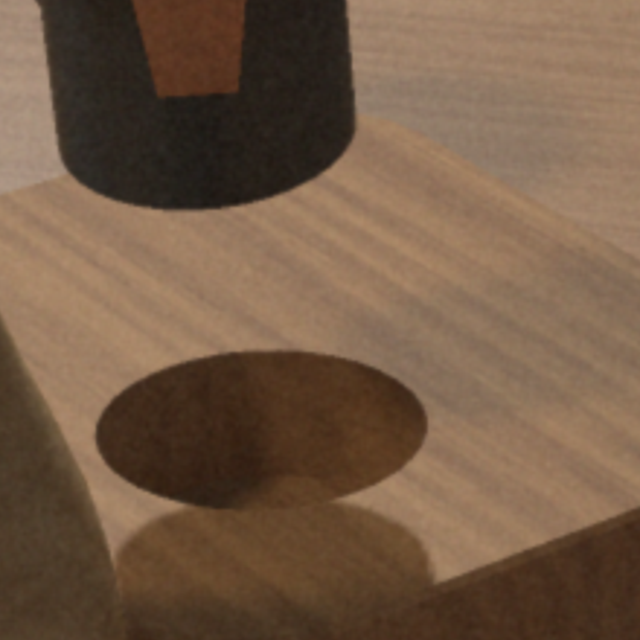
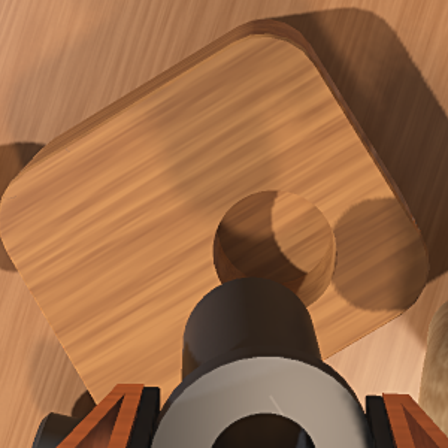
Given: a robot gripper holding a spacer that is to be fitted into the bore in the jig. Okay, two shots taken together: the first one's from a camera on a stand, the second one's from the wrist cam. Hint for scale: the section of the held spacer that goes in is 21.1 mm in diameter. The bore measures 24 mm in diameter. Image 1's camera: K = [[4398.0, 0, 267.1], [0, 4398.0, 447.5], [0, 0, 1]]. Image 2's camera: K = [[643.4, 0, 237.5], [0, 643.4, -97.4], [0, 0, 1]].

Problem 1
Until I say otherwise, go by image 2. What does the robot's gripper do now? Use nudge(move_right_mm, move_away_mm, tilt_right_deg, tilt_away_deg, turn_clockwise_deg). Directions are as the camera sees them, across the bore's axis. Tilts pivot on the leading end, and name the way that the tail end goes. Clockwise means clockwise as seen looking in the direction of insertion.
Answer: nudge(4.3, -2.9, -6, -3, 0)
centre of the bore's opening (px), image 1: (261, 427)
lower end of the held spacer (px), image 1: (207, 131)
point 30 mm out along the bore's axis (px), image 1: (244, 44)
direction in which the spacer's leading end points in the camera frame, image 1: [0.08, 0.82, 0.57]
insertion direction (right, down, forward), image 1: [0.04, 0.87, 0.48]
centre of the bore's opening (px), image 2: (274, 252)
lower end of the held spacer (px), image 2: (249, 341)
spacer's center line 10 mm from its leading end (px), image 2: (254, 391)
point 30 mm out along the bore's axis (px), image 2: (277, 361)
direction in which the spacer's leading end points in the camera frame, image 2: [-0.06, -0.04, 1.00]
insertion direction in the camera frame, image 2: [0.04, 0.01, 1.00]
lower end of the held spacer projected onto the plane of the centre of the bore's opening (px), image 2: (252, 267)
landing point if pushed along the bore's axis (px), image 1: (219, 400)
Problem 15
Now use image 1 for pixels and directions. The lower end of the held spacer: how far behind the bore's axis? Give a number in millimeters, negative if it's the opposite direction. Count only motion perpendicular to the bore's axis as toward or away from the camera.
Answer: 4.3
